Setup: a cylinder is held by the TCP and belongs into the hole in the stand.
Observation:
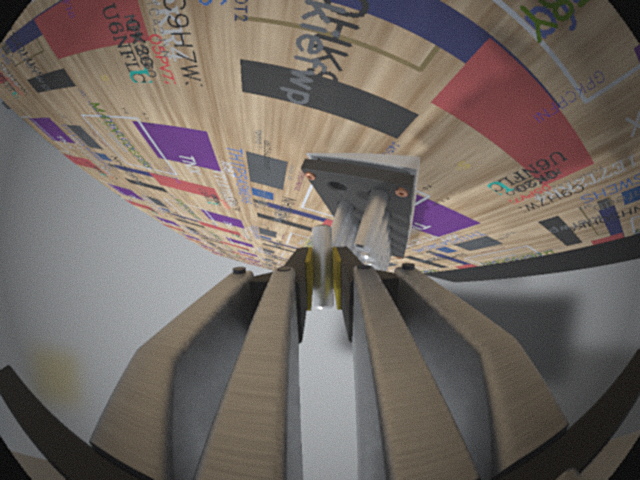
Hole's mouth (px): x=337, y=187
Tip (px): x=321, y=226
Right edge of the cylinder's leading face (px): x=329, y=226
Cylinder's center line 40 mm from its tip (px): x=323, y=297
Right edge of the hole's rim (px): x=346, y=190
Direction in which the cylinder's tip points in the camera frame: [-0.02, -0.98, 0.20]
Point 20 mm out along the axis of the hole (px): x=327, y=215
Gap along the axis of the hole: 29 mm
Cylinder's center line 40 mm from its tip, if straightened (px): x=297, y=292
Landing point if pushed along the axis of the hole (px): x=337, y=183
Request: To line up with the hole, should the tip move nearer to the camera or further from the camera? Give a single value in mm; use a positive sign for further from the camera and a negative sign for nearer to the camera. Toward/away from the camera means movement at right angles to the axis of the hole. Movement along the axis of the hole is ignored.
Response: 6
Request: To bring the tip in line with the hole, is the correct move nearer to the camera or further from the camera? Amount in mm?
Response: Further, 6 mm
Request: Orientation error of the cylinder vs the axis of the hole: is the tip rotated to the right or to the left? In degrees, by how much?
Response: Left, 21 degrees
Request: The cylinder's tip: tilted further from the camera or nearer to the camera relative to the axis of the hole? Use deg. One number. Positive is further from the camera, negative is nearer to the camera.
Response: 2
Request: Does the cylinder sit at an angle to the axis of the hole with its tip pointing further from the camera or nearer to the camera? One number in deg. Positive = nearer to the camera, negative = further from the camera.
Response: -2
